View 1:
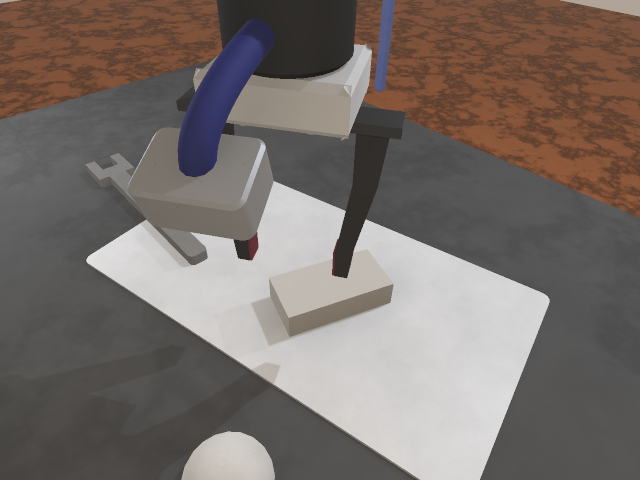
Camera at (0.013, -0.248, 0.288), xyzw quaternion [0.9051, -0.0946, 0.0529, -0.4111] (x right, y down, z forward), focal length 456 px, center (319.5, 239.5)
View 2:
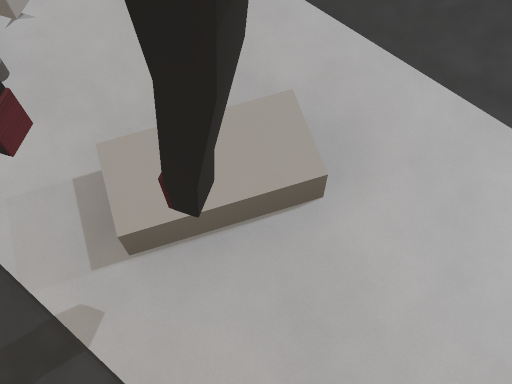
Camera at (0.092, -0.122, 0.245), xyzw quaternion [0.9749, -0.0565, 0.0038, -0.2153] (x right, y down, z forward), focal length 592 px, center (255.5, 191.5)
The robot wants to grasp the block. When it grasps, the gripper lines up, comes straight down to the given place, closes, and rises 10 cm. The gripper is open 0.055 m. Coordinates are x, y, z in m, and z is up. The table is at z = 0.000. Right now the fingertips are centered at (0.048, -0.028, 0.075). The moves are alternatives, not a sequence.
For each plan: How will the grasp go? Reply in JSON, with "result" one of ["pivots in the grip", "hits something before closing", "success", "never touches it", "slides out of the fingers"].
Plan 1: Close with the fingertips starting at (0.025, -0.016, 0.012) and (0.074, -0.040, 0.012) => {"result": "slides out of the fingers"}
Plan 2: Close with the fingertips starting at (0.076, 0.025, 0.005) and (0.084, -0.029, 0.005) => {"result": "success"}
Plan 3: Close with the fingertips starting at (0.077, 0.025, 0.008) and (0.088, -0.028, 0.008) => {"result": "success"}
